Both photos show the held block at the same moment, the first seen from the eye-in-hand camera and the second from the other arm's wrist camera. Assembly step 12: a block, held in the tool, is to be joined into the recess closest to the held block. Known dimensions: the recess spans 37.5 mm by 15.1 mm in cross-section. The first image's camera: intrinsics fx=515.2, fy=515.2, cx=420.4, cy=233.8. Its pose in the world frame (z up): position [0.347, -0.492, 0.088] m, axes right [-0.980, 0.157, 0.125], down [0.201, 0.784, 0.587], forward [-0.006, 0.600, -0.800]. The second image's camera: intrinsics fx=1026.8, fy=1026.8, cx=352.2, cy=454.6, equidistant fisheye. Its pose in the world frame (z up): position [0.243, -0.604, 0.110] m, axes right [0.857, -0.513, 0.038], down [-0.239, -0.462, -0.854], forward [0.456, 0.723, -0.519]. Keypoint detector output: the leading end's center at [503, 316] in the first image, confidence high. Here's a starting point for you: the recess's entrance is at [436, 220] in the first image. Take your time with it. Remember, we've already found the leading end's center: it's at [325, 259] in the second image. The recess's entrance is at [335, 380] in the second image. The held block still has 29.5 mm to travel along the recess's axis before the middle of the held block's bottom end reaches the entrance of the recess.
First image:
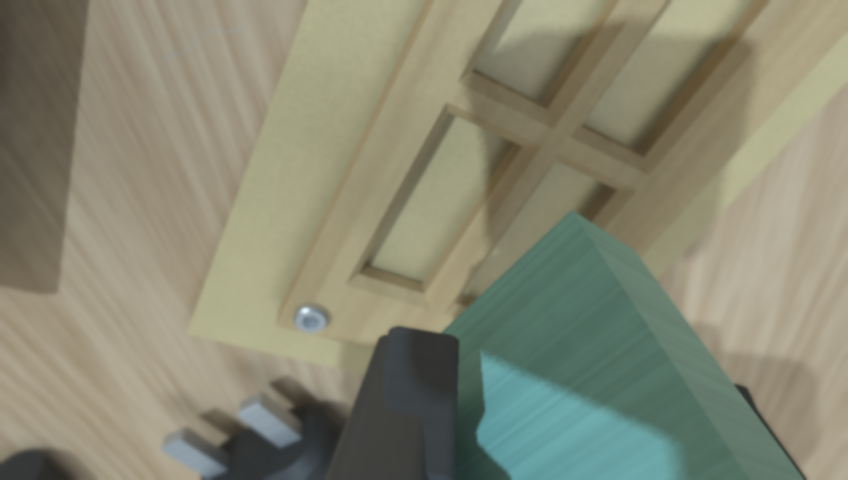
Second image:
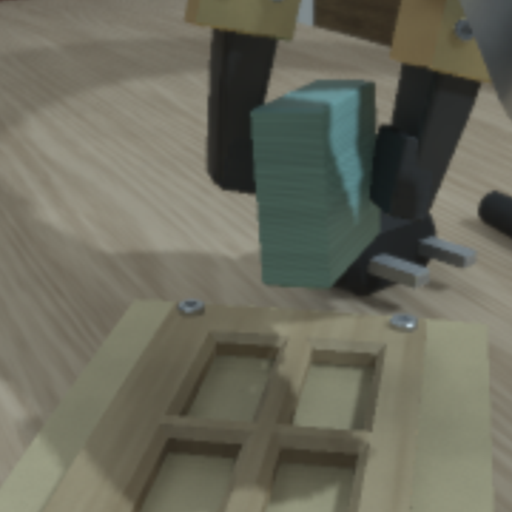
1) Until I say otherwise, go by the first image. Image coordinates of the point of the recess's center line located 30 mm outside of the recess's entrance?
[469, 342]
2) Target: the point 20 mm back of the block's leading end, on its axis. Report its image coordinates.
[559, 458]
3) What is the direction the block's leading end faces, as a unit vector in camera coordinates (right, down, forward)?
[-0.18, -0.64, 0.75]
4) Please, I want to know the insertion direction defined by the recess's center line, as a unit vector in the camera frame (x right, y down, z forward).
[-0.13, -0.59, 0.80]
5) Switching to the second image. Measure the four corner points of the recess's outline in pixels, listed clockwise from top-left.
[312, 341], [377, 346], [362, 426], [286, 419]
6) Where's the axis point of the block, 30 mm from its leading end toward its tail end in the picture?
[318, 108]
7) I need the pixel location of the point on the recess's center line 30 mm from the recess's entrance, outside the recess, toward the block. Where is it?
[340, 247]
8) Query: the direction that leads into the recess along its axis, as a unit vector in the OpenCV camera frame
[-0.04, 0.85, 0.52]
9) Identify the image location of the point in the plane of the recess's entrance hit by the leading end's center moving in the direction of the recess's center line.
[321, 391]
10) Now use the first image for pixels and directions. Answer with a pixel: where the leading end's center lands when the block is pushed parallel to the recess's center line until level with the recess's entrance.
[462, 200]
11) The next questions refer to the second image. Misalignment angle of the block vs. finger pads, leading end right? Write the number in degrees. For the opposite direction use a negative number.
+15
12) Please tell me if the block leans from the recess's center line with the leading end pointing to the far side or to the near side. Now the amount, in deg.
Near side, 3°
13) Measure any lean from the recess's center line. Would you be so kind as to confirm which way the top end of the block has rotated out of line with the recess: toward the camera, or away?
Away
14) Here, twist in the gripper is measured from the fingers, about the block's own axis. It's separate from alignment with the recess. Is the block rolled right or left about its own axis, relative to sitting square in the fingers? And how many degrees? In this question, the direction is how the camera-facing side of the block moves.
Left, 29°
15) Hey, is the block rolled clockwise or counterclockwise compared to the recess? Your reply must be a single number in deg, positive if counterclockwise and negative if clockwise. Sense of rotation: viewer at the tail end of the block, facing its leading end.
-10
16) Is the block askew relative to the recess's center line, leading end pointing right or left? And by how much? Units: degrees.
Right, 4°
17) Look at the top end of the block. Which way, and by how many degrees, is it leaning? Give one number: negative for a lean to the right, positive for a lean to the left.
+4°
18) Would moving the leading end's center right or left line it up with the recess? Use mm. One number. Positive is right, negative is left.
+2.9
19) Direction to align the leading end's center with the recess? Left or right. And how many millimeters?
Right, 2.9 mm
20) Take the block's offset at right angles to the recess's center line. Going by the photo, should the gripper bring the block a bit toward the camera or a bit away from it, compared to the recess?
A bit away from the camera, 5.5 mm.
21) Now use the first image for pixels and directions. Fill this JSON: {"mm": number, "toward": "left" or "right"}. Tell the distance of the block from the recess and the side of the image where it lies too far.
{"mm": 5.6, "toward": "right"}
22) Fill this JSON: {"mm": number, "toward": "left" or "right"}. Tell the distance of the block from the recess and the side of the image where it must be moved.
{"mm": 5.6, "toward": "left"}
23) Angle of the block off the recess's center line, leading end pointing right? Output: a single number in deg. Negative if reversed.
-2
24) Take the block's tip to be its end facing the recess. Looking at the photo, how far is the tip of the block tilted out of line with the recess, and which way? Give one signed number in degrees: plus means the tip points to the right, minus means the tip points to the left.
-2°
